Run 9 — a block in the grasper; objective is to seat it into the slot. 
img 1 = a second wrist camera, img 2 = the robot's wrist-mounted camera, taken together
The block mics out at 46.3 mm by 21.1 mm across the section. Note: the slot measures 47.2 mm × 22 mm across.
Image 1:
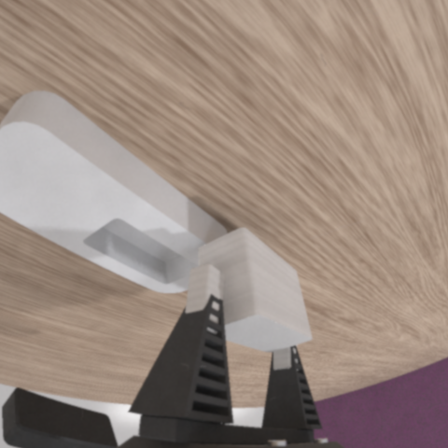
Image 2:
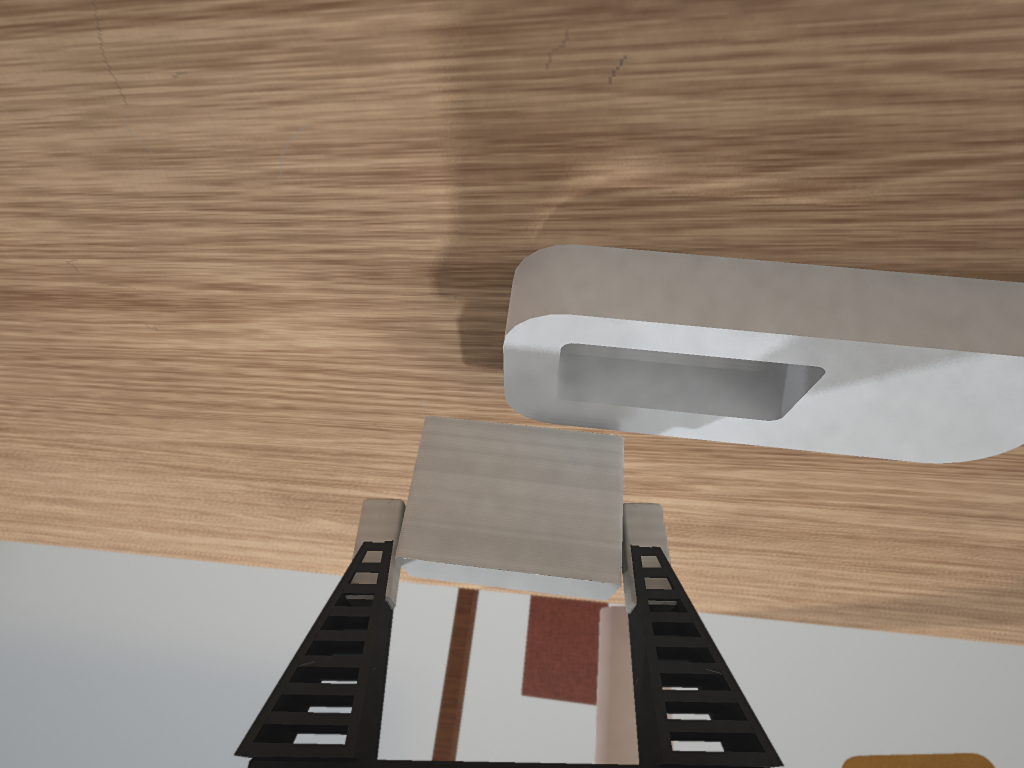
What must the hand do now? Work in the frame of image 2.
Shift the block 32.6 mm right and 27.9 mm toward the camera. Then slide it straight in.
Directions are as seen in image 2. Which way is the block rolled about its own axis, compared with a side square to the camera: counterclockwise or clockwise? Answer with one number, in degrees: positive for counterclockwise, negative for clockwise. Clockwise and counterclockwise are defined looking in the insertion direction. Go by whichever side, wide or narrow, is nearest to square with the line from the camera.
2
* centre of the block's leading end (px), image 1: [252, 261]
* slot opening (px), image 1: [145, 256]
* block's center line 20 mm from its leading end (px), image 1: [259, 307]
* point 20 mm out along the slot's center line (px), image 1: [144, 303]
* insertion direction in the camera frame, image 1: [-0.14, -0.81, 0.57]
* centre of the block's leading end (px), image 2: [523, 443]
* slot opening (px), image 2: [678, 385]
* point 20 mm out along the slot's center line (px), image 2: [681, 482]
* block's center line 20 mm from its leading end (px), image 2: [513, 524]
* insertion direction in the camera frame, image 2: [0.12, -0.87, 0.49]
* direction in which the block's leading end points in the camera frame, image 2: [0.12, -0.87, 0.49]
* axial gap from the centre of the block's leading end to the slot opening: 2.5 mm
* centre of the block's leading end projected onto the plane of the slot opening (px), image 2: [524, 434]
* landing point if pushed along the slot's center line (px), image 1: [251, 256]
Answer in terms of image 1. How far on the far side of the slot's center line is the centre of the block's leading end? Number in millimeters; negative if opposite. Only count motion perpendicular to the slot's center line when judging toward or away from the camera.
5.3
